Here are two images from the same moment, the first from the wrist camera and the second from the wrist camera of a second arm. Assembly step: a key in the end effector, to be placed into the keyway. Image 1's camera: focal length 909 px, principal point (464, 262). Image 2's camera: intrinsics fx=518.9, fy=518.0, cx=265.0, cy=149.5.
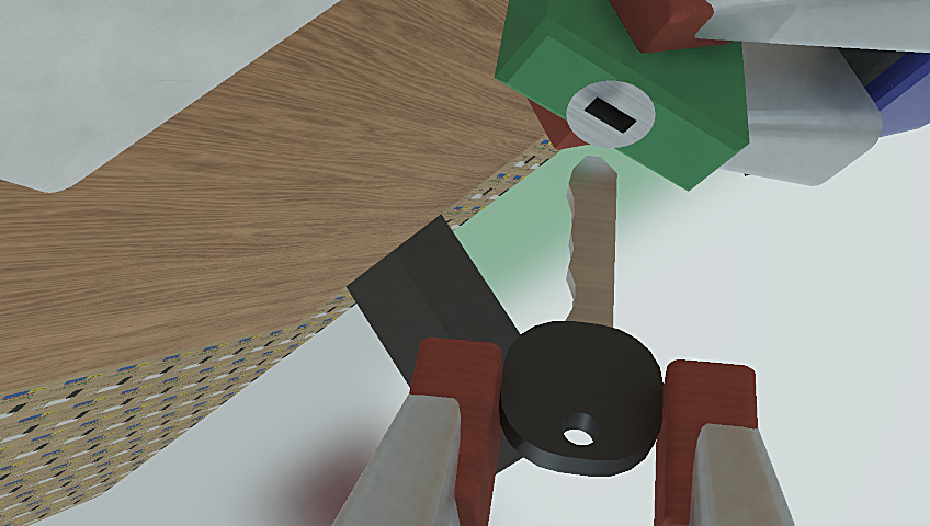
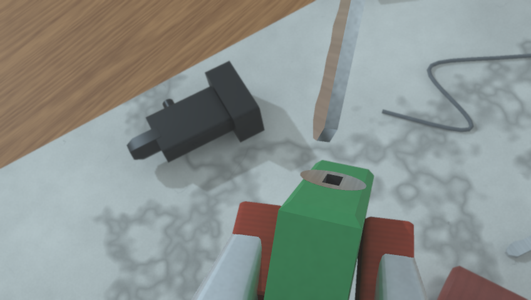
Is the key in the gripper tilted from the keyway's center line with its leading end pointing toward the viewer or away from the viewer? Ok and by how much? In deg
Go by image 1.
1 degree away
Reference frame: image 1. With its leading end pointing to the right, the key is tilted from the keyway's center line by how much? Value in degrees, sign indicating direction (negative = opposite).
-1
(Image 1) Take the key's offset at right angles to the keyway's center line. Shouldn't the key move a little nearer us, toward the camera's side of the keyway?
Yes
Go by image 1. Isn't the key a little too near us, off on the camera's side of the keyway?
No
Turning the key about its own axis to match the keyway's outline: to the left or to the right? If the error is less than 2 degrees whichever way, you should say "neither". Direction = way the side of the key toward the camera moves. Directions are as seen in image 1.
right
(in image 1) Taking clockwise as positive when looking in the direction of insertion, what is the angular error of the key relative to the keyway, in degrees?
-29°
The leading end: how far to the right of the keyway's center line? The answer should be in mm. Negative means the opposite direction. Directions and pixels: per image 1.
-2
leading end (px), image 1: (592, 163)
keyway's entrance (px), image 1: (610, 115)
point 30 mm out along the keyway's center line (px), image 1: (600, 275)
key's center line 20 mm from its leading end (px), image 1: (587, 268)
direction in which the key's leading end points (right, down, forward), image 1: [0.13, -0.75, 0.65]
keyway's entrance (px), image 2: (332, 179)
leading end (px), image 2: (321, 140)
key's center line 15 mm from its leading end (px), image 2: (337, 61)
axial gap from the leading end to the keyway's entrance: 7 mm
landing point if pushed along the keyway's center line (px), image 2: (314, 175)
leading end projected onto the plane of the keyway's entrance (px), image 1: (595, 129)
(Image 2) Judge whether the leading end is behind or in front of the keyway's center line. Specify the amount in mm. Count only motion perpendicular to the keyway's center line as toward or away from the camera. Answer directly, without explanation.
0 mm
